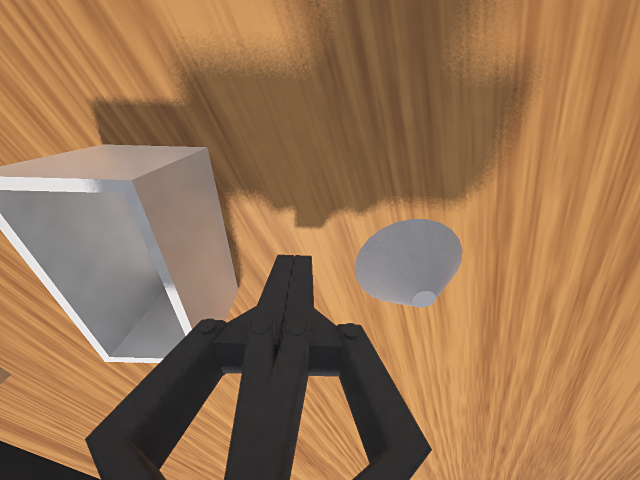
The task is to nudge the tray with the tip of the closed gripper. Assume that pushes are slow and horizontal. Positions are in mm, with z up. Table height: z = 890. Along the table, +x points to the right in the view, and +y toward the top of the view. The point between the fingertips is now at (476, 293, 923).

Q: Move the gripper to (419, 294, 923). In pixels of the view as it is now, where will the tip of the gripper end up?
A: (169, 266)

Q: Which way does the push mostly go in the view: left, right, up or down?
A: left

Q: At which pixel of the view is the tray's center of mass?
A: (160, 252)

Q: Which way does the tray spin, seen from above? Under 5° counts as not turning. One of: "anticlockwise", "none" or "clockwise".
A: none
